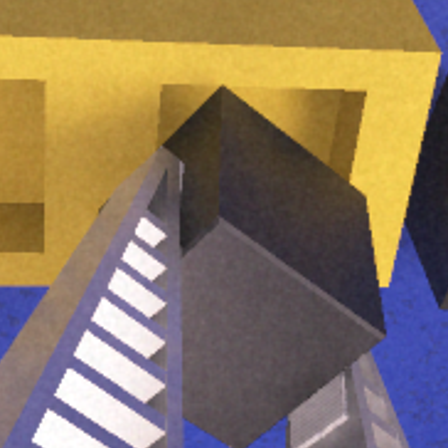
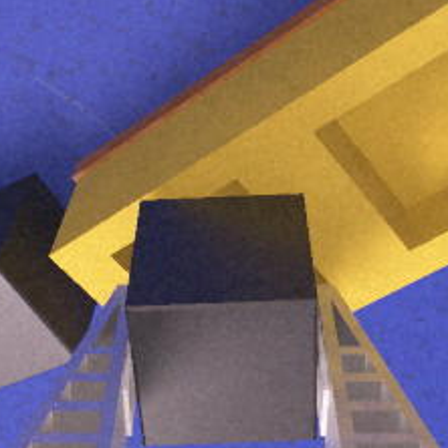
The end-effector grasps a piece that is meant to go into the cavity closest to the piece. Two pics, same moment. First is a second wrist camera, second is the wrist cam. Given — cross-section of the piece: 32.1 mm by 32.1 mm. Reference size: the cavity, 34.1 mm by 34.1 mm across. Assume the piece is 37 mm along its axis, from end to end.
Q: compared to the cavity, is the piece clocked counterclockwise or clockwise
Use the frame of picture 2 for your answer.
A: clockwise
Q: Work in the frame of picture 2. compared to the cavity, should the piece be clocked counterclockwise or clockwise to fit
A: counterclockwise
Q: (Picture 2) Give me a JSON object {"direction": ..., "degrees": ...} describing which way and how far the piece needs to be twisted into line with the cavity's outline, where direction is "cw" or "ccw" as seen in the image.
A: {"direction": "ccw", "degrees": 35.3}
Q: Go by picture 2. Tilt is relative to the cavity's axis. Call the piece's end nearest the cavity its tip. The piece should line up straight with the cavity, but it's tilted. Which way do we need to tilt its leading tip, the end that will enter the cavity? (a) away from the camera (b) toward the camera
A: b
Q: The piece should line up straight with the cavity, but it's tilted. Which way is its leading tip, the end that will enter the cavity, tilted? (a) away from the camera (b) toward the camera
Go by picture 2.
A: a
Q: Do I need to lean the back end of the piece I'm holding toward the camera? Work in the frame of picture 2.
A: No.
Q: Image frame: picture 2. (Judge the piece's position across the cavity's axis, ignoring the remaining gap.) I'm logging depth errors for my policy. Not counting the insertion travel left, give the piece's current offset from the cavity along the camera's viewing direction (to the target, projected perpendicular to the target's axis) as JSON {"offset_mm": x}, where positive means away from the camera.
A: {"offset_mm": -5.0}
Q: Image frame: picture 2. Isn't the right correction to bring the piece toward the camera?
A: No
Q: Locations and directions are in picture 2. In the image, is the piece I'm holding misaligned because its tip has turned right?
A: No
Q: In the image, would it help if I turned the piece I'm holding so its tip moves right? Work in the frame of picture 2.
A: Yes
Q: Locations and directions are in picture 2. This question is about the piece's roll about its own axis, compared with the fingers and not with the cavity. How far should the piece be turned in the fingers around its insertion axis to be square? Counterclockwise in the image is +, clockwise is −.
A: -2.8°
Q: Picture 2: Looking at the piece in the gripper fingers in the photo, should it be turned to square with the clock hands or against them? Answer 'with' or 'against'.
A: with
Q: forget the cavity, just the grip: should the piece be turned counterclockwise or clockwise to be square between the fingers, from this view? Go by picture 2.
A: clockwise
